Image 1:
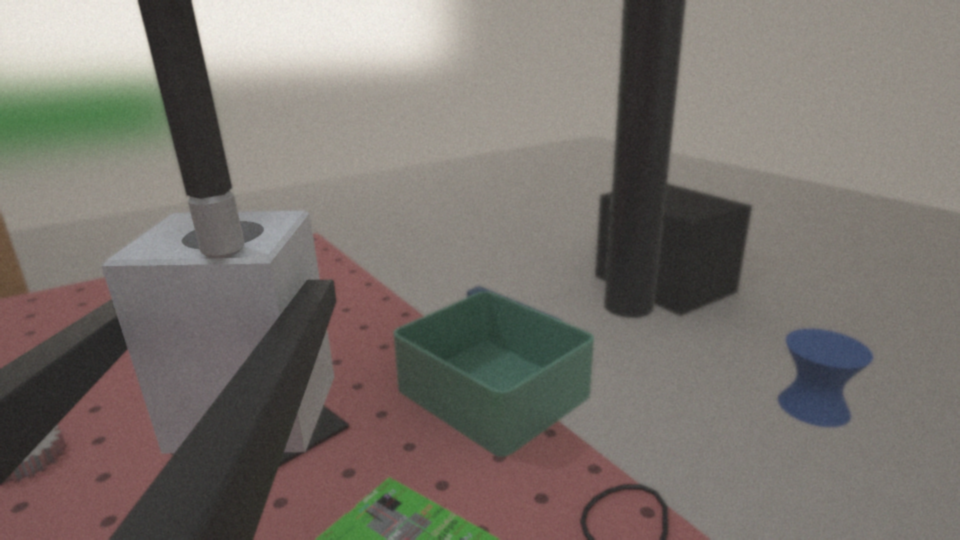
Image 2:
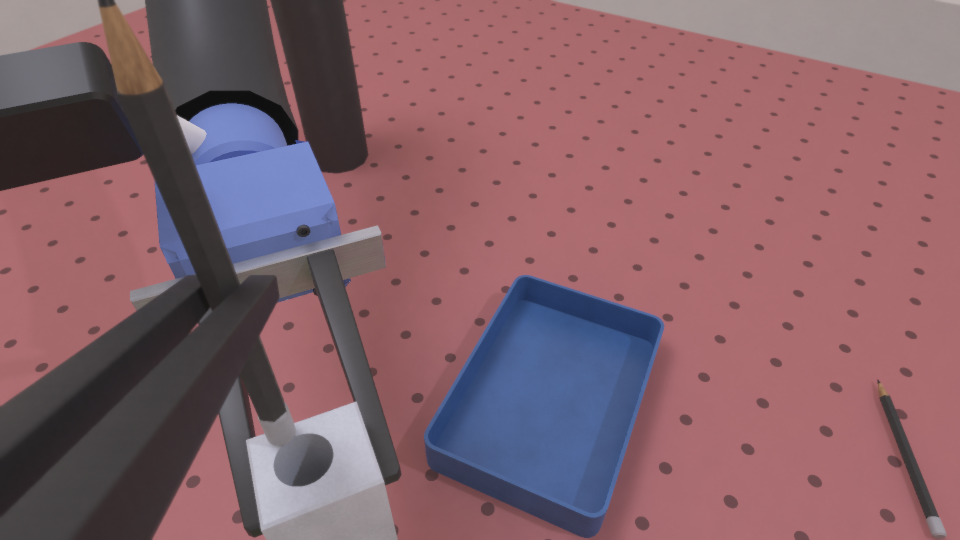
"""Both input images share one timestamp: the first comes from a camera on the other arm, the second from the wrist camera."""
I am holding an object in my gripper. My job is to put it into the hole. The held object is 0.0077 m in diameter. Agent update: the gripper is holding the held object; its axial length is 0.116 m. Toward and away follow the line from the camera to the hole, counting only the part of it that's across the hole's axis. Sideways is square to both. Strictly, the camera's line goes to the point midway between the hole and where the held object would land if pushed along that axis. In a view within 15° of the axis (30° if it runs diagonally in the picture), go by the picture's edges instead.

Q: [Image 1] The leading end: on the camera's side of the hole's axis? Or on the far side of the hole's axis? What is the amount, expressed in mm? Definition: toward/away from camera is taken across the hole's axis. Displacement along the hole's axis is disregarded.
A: Camera's side, 10.1 mm
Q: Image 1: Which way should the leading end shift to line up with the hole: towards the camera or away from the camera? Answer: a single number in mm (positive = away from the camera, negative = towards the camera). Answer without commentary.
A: 10.1
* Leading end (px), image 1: [223, 252]
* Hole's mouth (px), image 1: [223, 234]
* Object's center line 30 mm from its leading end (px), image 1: [184, 83]
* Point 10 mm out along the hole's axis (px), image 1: [213, 185]
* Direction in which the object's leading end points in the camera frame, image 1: [0.03, 0.90, 0.43]
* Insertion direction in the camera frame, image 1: [0.02, 0.90, 0.43]
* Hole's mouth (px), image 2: [303, 459]
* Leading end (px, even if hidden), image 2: [282, 435]
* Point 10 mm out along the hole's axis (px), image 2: [295, 438]
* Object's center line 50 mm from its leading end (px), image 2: [229, 305]
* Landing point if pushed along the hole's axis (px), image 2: [282, 435]
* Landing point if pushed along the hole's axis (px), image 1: [224, 252]
